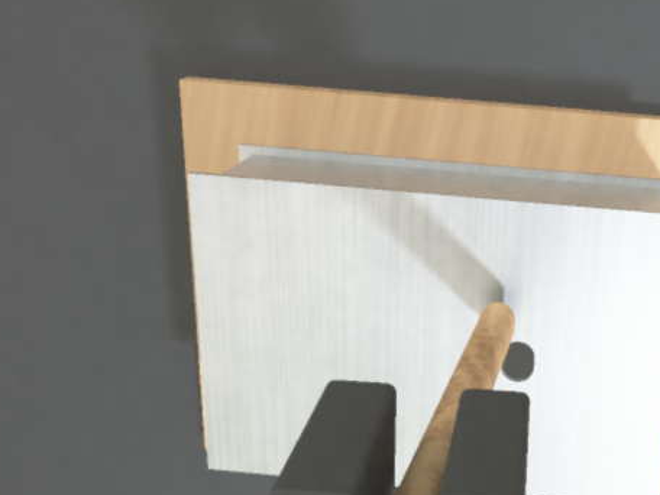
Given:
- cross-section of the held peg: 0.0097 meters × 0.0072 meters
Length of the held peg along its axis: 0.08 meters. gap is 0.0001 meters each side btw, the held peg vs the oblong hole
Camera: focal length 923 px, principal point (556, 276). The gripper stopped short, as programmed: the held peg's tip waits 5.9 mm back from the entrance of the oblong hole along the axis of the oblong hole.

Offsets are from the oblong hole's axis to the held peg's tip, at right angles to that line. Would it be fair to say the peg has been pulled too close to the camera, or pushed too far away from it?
pulled
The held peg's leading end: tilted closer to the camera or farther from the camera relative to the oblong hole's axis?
Closer
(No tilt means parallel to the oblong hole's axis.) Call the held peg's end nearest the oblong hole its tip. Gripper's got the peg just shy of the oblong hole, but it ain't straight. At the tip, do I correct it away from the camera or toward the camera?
Away
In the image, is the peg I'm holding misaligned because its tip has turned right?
Yes
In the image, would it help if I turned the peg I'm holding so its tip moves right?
No
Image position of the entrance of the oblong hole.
(517, 361)
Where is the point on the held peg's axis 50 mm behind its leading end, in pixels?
(442, 453)
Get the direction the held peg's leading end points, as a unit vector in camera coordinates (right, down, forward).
[0.12, -0.37, 0.92]
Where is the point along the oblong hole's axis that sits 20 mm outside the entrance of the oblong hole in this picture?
(508, 405)
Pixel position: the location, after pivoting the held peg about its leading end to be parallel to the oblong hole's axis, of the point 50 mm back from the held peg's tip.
(462, 446)
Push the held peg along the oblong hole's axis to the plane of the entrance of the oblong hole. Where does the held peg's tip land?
(501, 312)
